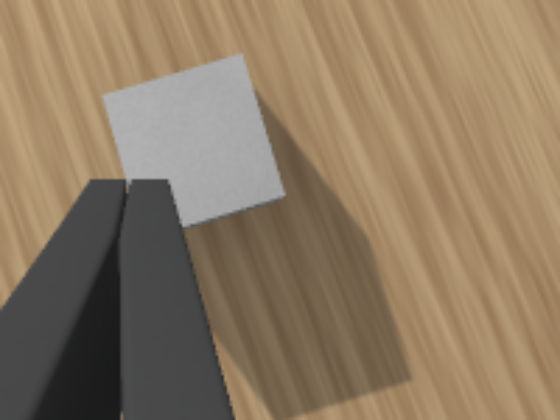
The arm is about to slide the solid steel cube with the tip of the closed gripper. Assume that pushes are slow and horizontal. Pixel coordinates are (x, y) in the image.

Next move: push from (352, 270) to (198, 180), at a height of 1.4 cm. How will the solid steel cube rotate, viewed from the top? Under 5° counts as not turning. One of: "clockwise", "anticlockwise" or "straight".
straight
